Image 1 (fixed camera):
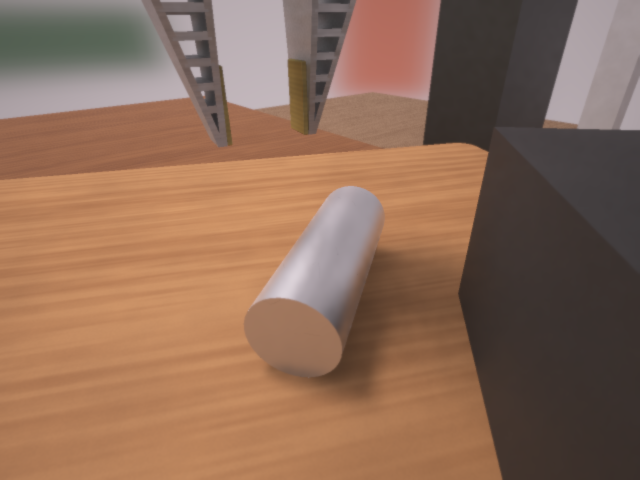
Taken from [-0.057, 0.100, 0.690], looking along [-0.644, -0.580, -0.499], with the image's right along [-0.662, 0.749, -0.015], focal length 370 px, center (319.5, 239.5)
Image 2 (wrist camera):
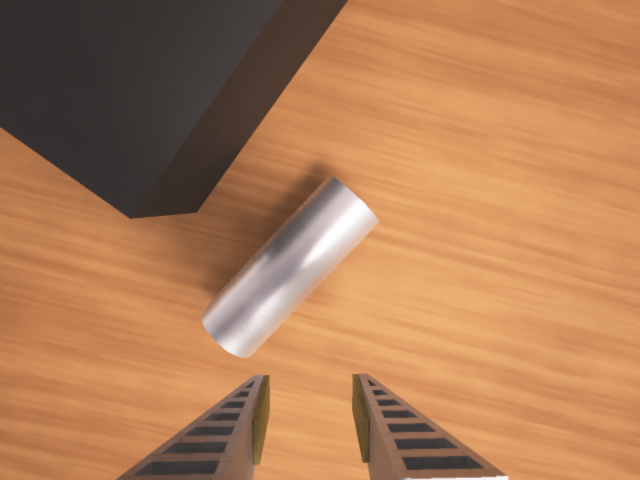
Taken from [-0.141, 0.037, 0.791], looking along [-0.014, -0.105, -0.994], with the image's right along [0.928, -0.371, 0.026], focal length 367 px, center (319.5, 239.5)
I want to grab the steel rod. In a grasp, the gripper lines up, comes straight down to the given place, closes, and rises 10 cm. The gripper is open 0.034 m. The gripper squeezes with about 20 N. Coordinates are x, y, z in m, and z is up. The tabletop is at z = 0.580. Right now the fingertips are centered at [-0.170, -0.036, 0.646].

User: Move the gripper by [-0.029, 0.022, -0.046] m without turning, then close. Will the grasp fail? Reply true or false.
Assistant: true

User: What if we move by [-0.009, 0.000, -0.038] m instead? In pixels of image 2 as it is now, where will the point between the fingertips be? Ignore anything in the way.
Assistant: [295, 360]

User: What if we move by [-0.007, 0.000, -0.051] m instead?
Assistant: [299, 349]

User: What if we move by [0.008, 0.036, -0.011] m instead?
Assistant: [296, 300]

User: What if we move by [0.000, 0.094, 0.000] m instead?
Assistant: [220, 179]

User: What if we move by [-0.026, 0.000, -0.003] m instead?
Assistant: [254, 411]
